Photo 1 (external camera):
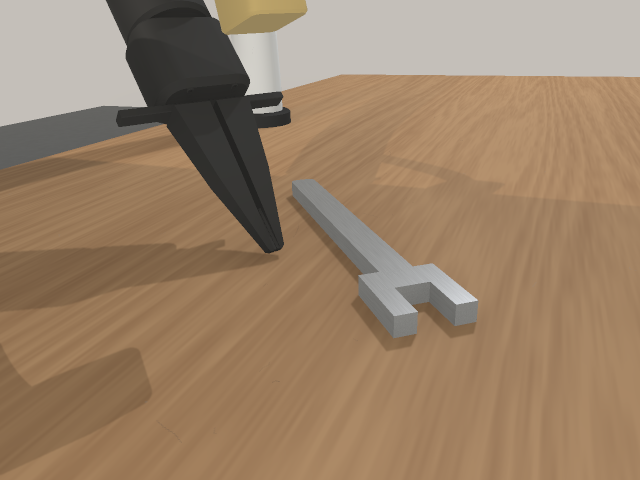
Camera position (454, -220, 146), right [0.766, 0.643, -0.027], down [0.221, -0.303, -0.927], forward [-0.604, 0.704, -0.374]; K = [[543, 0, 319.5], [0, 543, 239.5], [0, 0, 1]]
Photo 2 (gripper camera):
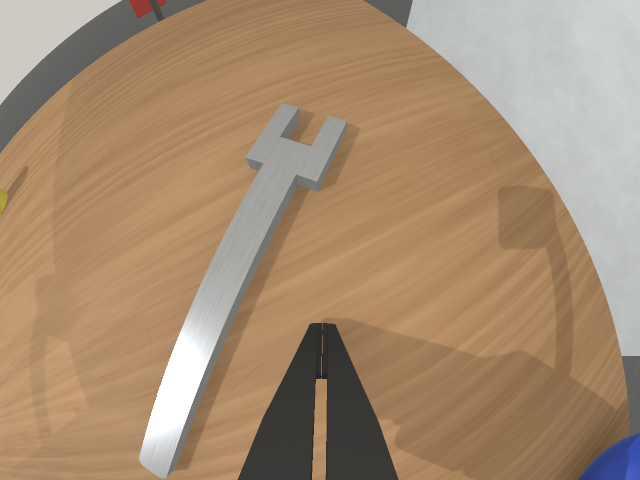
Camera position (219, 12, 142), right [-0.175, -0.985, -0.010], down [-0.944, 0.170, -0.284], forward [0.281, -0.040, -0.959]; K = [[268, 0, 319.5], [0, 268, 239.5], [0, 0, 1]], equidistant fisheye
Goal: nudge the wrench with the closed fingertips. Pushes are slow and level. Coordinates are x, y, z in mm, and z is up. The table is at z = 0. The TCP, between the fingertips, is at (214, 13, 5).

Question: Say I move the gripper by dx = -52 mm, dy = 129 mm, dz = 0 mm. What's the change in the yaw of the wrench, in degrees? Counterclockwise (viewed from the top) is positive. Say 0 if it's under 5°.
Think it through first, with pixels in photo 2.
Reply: The push goes from (322, 326) to (133, 422).
In photo 2, it goes mostly left.
The center of mass is at (228, 277).
The push's line passes below the center of mass.
Pushing left, below the center of mass, turns it clockwise.
Answer: -13

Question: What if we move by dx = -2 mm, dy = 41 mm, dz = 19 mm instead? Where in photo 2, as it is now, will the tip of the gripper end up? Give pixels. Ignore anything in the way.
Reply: (233, 343)

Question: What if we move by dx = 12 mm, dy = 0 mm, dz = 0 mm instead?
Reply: (318, 302)
